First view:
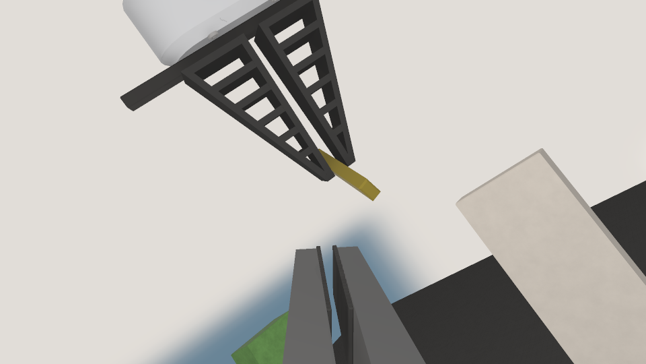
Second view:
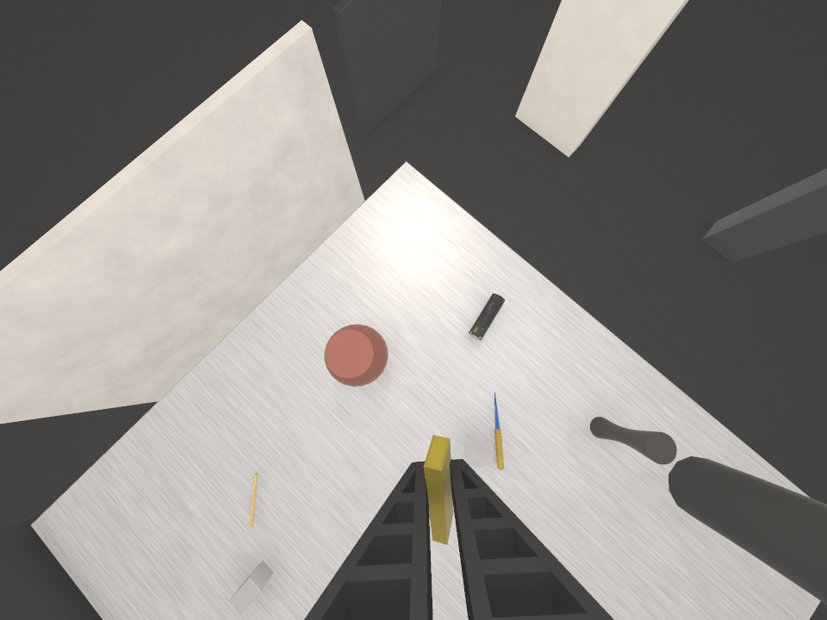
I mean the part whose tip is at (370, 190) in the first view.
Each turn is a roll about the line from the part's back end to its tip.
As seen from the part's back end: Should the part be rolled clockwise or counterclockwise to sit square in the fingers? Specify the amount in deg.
Counterclockwise, 18°
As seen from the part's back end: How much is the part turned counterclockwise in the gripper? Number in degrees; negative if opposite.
-18
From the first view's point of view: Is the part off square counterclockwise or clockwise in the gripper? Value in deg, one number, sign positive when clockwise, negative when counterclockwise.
-18
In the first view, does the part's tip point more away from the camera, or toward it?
Toward
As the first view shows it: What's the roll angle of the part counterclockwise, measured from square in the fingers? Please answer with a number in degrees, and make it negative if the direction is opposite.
18
